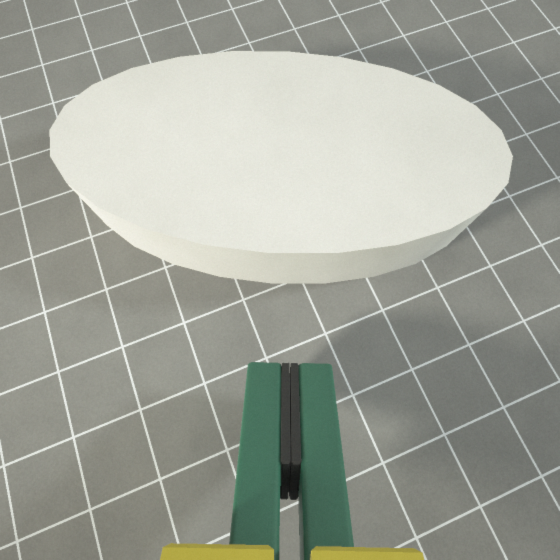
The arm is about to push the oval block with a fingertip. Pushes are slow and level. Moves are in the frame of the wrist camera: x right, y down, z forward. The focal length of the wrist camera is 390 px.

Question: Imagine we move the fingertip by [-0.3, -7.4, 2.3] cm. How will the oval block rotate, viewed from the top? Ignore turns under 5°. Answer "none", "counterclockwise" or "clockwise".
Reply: none

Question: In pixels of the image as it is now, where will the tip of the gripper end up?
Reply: [279, 155]

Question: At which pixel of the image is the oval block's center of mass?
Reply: [278, 169]

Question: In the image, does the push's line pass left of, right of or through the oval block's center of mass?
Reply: Through it

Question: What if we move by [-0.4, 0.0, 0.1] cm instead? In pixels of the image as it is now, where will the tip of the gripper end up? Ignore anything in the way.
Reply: [274, 381]

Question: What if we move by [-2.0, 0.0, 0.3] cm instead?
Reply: [221, 379]

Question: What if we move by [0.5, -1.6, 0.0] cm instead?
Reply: [307, 328]
